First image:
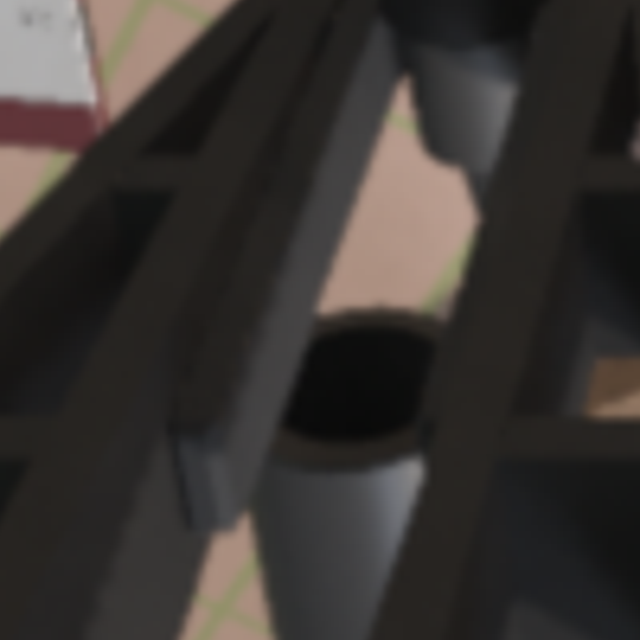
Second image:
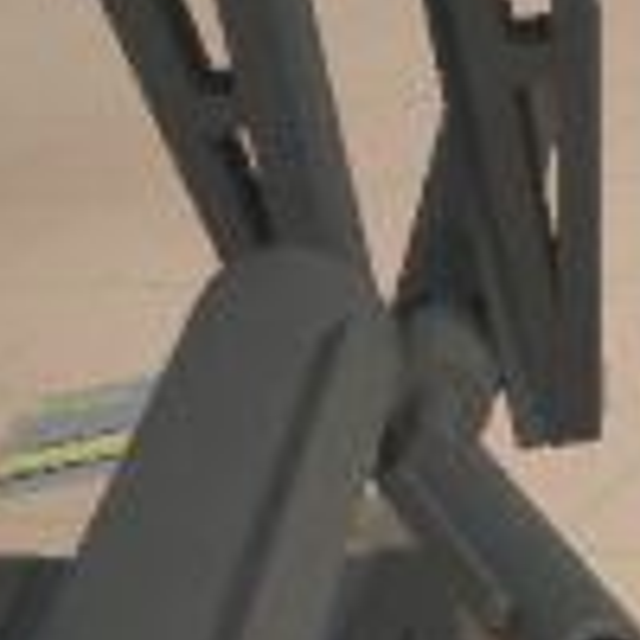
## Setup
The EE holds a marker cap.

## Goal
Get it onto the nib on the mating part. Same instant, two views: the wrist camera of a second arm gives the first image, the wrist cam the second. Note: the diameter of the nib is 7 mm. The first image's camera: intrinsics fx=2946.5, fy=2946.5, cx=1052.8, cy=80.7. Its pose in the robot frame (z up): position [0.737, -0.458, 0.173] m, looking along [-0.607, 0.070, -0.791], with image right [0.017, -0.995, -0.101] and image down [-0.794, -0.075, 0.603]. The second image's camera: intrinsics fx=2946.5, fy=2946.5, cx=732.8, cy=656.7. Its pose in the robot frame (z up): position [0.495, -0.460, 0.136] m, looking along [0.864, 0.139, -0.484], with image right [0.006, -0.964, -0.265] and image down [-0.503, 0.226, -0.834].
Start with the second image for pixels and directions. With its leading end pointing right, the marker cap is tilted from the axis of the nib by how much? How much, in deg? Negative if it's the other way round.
1
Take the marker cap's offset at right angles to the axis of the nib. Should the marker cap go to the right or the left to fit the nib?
It should go to the right.
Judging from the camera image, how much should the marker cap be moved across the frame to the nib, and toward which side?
8.6 mm toward the right
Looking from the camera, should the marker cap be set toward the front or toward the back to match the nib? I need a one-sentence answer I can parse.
It should be set toward the back.
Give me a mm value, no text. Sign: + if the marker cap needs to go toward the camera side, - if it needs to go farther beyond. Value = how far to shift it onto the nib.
-5.2
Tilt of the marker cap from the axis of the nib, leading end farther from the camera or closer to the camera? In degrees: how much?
farther, 3 degrees
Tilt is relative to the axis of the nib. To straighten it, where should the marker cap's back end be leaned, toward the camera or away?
It should be leaned away from the camera.
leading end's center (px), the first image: (358, 382)
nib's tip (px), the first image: (496, 209)
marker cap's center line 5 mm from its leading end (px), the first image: (371, 464)
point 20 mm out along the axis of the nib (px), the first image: (534, 508)
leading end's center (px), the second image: (295, 345)
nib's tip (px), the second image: (429, 443)
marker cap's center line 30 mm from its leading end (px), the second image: (204, 586)
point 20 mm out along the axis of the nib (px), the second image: (392, 615)
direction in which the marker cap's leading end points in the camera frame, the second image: [0.01, -0.46, 0.89]
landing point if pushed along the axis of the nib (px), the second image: (303, 321)
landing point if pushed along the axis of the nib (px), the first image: (349, 330)
